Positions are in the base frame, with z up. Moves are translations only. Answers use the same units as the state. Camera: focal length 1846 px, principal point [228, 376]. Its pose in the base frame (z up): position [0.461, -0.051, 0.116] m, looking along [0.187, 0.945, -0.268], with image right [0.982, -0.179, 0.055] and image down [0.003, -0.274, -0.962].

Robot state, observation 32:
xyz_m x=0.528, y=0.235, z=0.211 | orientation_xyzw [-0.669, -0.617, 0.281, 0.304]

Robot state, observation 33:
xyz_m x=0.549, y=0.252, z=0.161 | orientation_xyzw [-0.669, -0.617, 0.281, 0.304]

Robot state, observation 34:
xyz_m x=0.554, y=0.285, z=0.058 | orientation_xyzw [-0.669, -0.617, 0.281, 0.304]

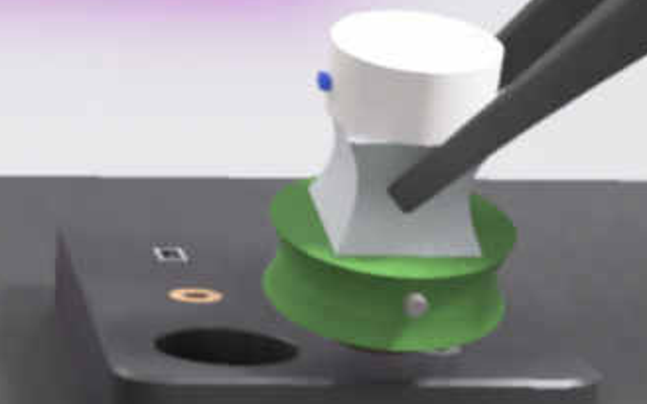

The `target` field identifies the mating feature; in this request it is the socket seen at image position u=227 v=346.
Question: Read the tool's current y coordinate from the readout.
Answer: 0.285 m
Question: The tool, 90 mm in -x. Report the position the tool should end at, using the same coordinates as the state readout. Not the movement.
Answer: x=0.464, y=0.285, z=0.058
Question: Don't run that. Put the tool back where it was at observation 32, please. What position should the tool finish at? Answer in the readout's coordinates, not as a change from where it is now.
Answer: x=0.528, y=0.235, z=0.211
